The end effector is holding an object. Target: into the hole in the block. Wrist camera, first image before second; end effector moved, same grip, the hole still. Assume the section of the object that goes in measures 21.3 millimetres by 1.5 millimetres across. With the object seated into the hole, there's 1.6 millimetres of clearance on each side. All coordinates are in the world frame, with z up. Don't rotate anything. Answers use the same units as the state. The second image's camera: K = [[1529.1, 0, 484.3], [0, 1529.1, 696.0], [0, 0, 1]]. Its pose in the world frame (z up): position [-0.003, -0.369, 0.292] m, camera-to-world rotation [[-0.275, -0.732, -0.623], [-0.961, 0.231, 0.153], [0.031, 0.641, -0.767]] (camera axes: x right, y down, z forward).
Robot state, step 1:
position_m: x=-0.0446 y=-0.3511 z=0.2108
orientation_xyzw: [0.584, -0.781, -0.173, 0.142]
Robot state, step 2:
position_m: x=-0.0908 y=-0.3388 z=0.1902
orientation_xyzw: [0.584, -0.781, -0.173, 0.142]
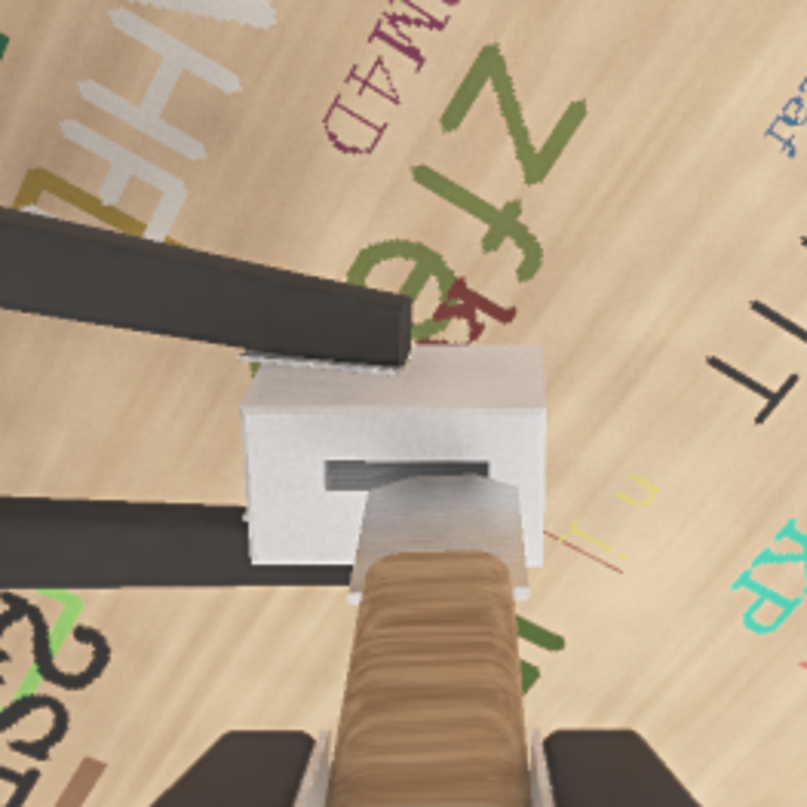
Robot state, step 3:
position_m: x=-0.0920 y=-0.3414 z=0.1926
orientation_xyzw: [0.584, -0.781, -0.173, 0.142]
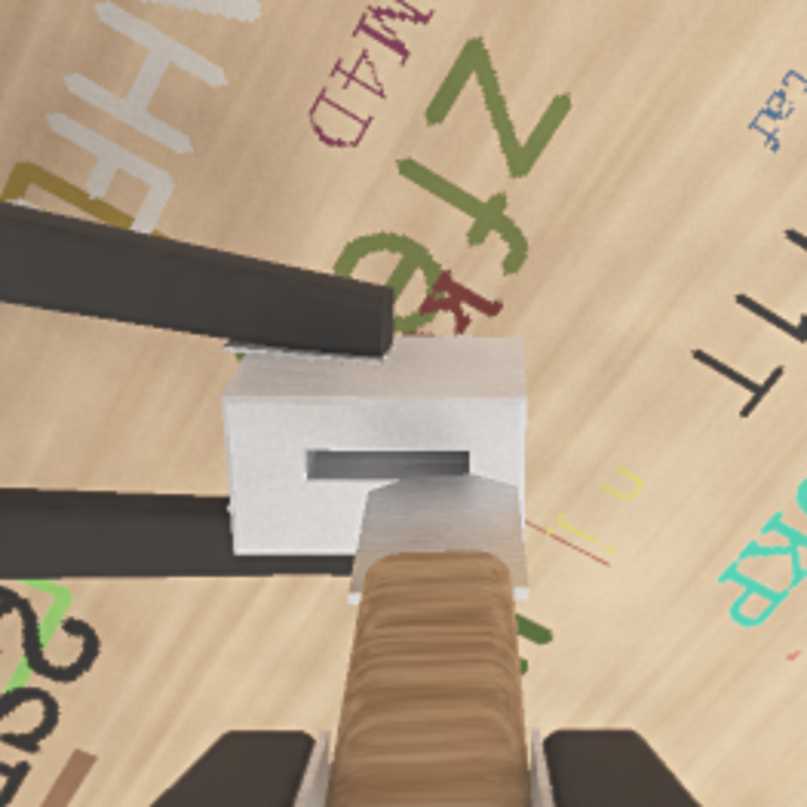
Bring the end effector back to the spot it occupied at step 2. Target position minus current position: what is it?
x=0.0012 y=0.0026 z=-0.0024
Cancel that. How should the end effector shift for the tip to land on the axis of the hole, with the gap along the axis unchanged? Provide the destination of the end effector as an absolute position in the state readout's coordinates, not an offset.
x=-0.0891 y=-0.3334 z=0.1921
